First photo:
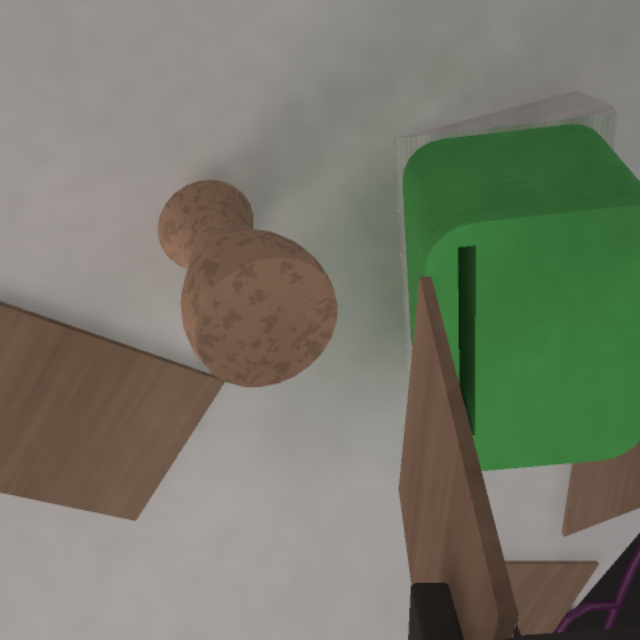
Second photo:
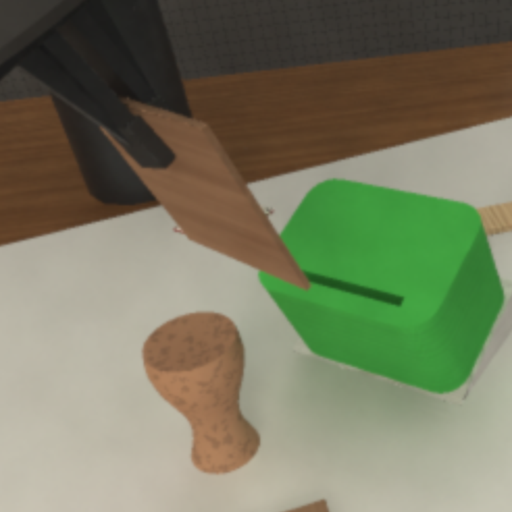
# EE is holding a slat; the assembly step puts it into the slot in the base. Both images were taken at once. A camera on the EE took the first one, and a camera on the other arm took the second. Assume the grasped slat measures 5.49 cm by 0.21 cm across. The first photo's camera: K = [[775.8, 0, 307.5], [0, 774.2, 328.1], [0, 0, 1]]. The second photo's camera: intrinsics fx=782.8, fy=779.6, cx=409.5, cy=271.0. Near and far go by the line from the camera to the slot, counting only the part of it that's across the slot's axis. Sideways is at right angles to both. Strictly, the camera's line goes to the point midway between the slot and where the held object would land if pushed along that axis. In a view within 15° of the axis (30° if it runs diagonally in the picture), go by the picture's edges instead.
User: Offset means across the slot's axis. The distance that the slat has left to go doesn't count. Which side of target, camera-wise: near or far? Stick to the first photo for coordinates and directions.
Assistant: Near.
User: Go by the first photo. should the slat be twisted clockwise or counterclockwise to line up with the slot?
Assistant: counterclockwise
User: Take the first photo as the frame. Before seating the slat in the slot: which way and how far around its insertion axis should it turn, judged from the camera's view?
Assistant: counterclockwise 7°
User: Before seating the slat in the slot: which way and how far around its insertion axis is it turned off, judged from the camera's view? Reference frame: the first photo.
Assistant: clockwise 7°
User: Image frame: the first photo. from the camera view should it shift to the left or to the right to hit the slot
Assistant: to the right
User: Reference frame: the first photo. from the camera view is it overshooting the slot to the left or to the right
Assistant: to the left
